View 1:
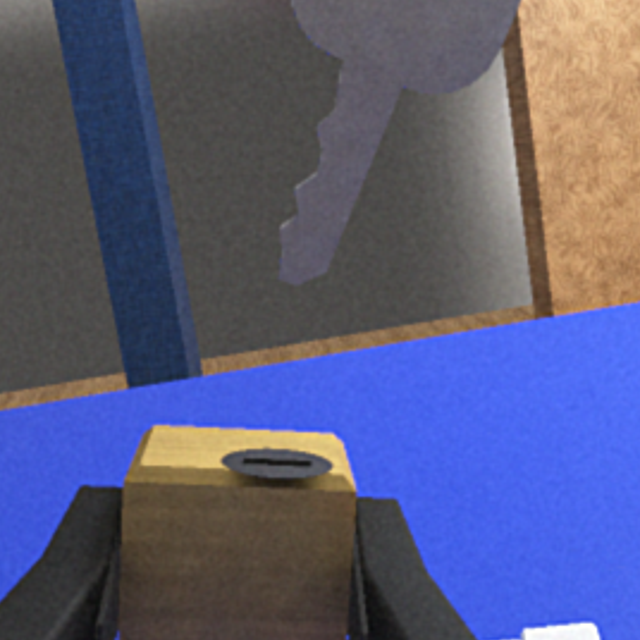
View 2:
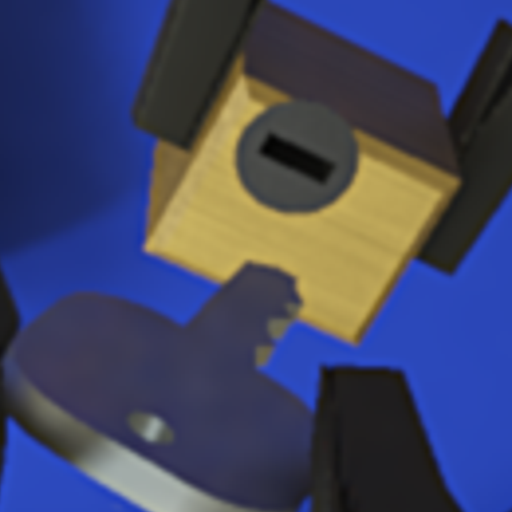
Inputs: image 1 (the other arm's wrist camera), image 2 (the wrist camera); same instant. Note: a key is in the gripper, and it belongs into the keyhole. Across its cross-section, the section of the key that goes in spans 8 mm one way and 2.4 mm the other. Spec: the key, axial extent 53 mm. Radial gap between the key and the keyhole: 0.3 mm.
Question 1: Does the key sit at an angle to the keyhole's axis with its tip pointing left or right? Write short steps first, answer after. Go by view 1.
Tip at [287, 280]
30 mm back along its center line: [379, 50]
If it were straight, that would be at [301, 32]
The difference has a component of 78.8 px right
At about 8.34 px/mm, that's 78.8 / 8.34 = 9.4 mm
Its rear end leans asin(9.4 / 30) = 18° that way, so its tip points left
Answer: Left
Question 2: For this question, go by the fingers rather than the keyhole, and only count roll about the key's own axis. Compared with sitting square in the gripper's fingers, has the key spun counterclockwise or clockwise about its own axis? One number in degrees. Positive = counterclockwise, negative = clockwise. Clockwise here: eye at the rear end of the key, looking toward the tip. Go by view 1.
-23
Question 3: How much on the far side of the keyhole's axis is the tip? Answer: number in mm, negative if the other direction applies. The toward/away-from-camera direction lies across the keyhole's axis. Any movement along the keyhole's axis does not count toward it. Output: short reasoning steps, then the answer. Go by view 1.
View 1: tip at [287, 280], keyhole at [277, 462]
View 2: tip at [282, 282], keyhole at [297, 158]
Let g be the gap along the axis, d the offset away from view 1's camera, and s the offset to the right in view 1
s ≈ -0.1 mm
In view 1 it looks 22.7 mm out along the axis: 0.97 g + 0.26 d = 22.7
In view 2 it looks 12.4 mm out along the axis: 0.41 g + 0.76 d - 0.5 s = 12.4
Solving: g = 22.3 mm, d = 4.2 mm
Answer: 4.2
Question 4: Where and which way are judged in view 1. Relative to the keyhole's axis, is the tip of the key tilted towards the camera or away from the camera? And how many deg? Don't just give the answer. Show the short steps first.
If it were straight, the key would be seen about 84° from end-on
It's seen about 81° from end-on
Its rear end leans 84 - 81 = 3° towards the camera, so its tip points away from the camera
Answer: Away, 3°
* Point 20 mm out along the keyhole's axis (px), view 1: [286, 304]
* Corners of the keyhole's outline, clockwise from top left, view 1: [243, 458], [311, 461], [312, 467], [242, 464]
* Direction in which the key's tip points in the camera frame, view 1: [-0.38, 0.90, 0.21]
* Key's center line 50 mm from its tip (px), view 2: [134, 453]
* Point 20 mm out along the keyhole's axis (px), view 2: [302, 238]
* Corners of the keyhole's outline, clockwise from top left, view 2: [269, 131], [337, 164], [324, 185], [256, 153]
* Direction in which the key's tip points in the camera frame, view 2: [0.17, -0.22, 0.96]
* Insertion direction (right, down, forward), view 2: [-0.07, -0.43, 0.90]
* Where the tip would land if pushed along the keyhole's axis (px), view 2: [279, 189]
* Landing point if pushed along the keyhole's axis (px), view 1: [277, 454]
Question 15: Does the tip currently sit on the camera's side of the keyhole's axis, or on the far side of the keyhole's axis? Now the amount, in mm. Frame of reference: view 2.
Far side, 3.6 mm
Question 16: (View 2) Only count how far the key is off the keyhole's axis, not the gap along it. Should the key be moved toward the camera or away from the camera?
toward the camera
